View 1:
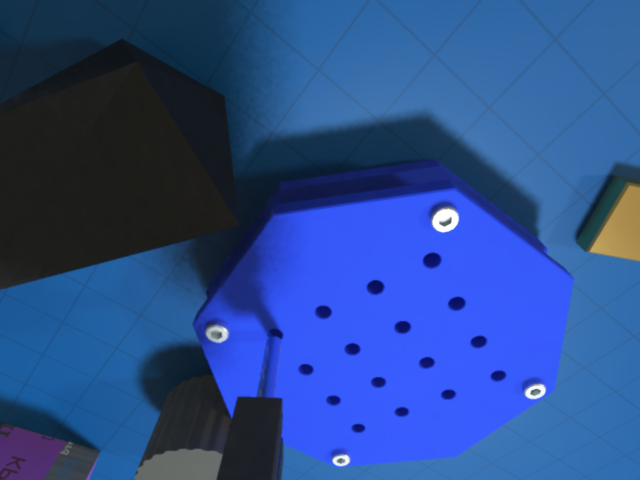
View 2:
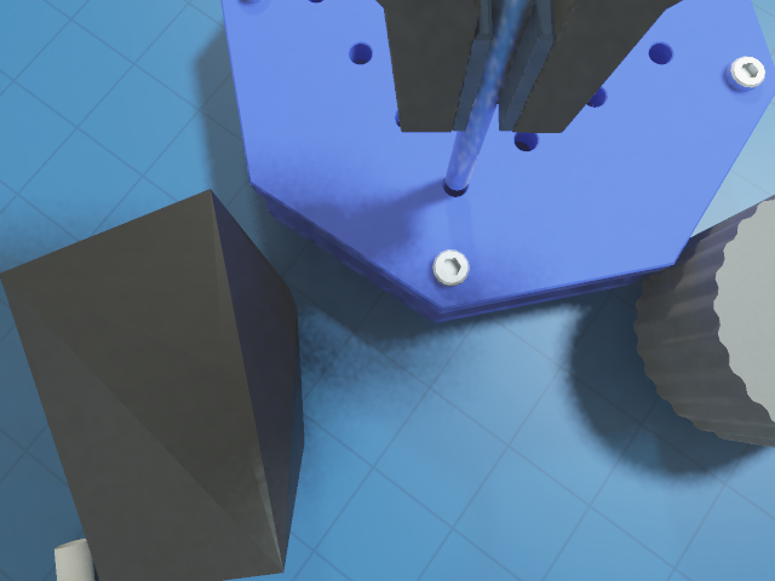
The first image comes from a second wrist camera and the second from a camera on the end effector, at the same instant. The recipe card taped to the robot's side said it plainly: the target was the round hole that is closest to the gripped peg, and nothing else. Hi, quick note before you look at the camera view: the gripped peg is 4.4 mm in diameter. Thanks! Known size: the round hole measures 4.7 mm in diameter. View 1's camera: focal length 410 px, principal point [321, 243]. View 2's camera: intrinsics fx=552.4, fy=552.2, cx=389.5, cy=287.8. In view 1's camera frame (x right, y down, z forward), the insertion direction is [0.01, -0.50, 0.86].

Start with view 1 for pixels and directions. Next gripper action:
It's lined up and straight, so push it straight in.
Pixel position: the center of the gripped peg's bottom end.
[274, 341]
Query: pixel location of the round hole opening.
[274, 335]
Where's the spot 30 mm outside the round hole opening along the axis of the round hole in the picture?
[260, 425]
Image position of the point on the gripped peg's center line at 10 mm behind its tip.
[270, 367]
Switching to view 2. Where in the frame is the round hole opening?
[455, 185]
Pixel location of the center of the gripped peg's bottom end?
[456, 179]
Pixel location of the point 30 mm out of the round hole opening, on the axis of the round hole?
[480, 106]
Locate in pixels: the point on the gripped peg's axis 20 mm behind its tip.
[472, 130]
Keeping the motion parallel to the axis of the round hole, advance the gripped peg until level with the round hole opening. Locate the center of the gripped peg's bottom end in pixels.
[455, 184]
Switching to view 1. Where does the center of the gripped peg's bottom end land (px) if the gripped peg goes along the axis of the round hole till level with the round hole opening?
[275, 335]
